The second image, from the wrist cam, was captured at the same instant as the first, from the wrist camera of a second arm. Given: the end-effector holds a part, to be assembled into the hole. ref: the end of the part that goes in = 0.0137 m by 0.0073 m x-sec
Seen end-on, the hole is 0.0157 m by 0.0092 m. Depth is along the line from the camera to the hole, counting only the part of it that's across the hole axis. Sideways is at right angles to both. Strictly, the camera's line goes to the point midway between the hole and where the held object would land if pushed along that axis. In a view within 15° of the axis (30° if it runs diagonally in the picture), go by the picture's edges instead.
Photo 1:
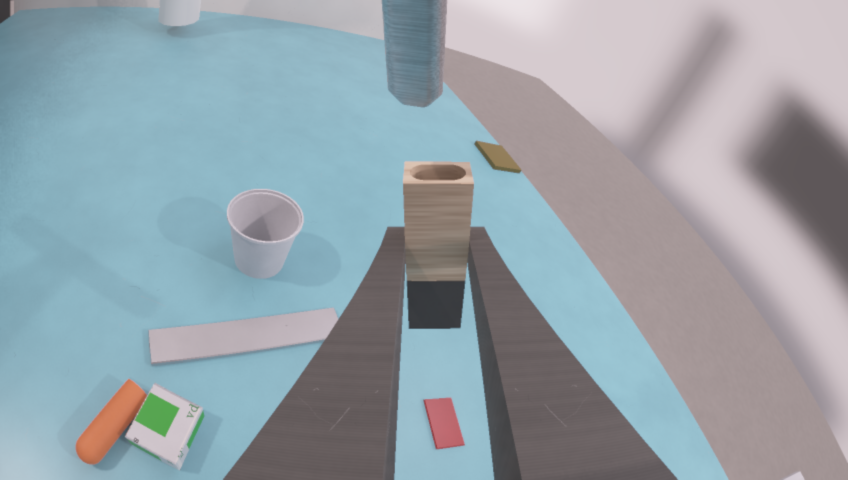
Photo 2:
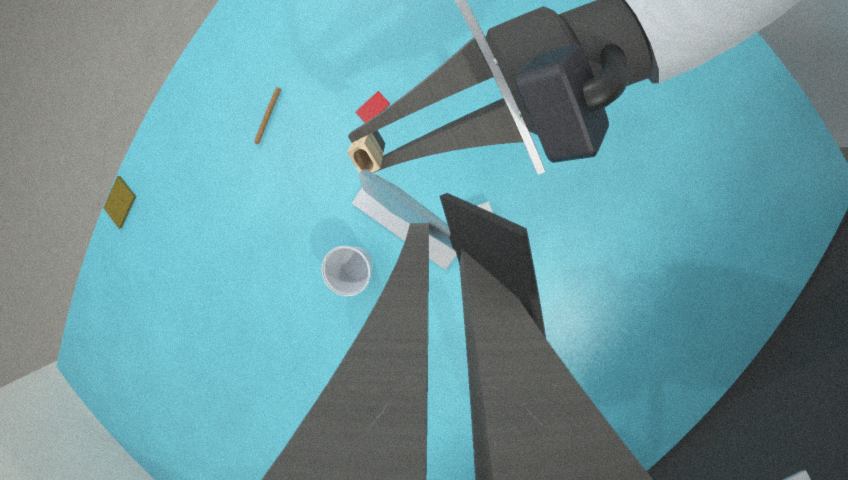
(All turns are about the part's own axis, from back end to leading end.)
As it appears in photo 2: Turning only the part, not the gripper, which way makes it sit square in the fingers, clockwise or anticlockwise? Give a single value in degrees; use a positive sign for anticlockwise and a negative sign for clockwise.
-17
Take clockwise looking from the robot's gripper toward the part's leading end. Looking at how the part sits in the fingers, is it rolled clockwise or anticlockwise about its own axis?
anticlockwise
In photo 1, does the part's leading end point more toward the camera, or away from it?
away
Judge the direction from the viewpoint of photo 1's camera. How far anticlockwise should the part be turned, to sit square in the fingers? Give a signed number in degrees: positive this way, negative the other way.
-17
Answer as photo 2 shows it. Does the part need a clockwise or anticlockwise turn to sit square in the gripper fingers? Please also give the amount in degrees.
clockwise, 17 deg
